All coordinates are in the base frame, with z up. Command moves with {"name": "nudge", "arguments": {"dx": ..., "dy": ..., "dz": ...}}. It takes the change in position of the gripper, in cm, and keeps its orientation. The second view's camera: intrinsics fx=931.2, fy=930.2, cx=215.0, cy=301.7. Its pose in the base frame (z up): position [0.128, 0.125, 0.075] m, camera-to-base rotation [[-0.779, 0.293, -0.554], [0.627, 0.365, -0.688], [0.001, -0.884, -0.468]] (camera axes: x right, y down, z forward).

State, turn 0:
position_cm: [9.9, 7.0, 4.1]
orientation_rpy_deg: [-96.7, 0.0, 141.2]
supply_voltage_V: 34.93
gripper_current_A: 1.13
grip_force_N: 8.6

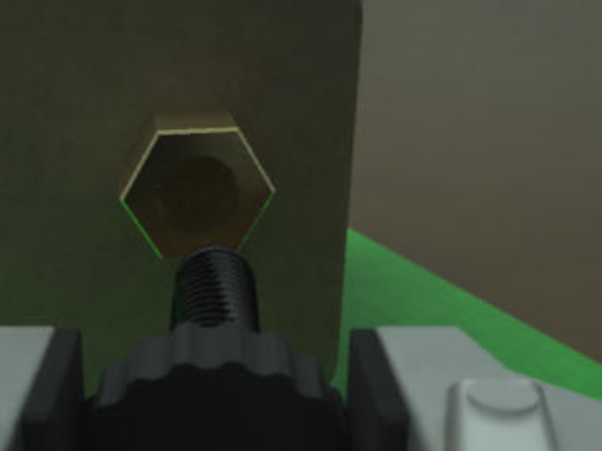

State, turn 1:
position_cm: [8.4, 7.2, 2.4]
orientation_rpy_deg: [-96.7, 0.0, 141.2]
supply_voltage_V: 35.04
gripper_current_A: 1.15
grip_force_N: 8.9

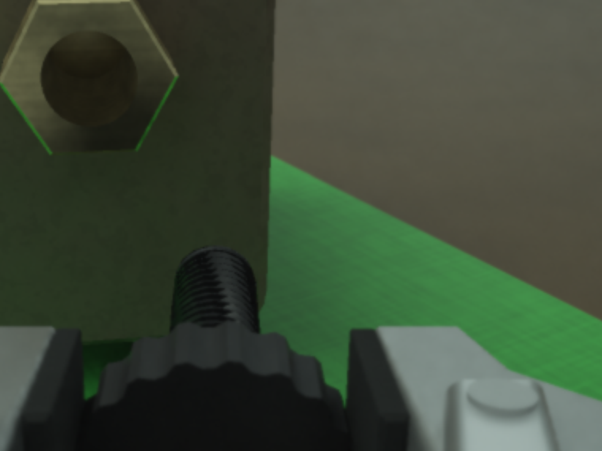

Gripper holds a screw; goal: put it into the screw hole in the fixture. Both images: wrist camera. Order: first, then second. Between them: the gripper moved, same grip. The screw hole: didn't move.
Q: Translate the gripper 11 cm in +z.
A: {"name": "nudge", "arguments": {"dx": 0.0, "dy": 0.0, "dz": 11.0}}

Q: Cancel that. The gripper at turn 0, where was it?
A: [9.9, 7.0, 4.1]

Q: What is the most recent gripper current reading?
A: 1.15 A
